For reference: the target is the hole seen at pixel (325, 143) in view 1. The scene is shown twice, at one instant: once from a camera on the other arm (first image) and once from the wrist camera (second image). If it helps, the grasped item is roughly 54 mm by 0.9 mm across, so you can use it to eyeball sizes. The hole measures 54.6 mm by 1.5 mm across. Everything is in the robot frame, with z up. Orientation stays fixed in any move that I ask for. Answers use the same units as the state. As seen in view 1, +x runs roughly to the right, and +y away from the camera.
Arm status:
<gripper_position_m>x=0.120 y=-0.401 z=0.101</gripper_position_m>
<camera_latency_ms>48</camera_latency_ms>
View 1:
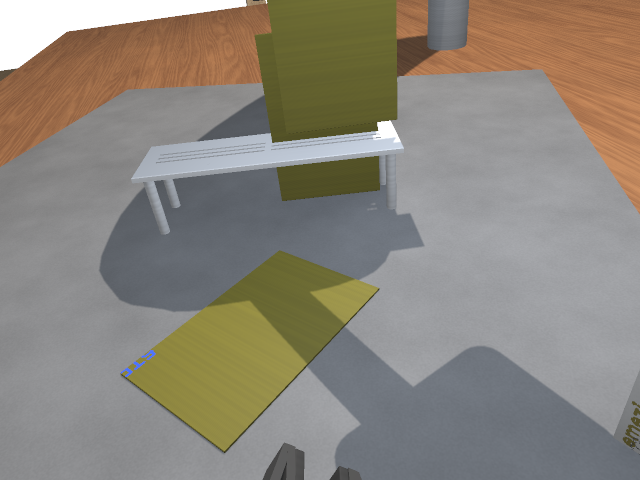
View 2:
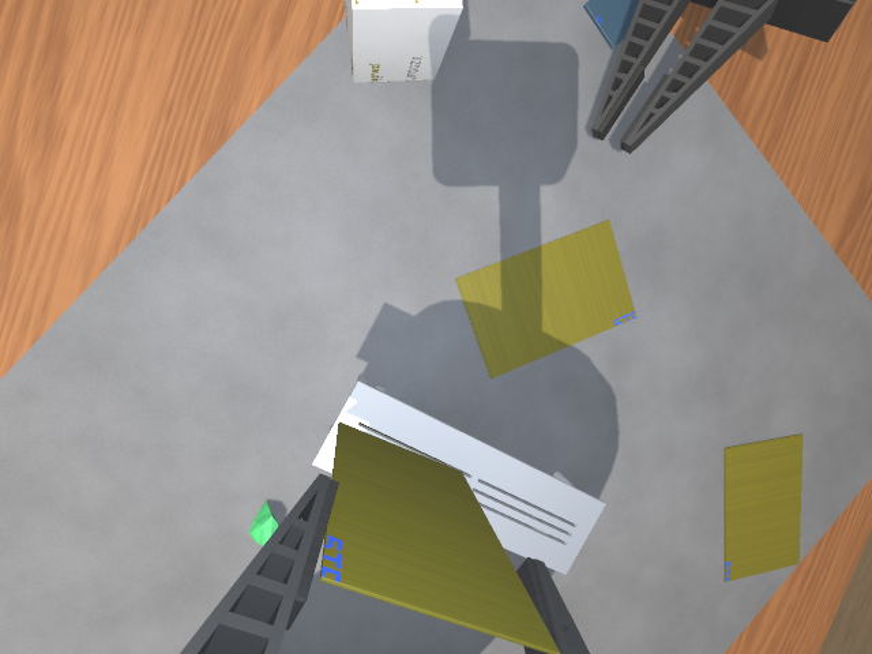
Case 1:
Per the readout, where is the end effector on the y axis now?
-0.401 m
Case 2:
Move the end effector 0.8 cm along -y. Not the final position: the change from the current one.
x=0.000 y=-0.008 z=0.000
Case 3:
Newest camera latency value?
48 ms
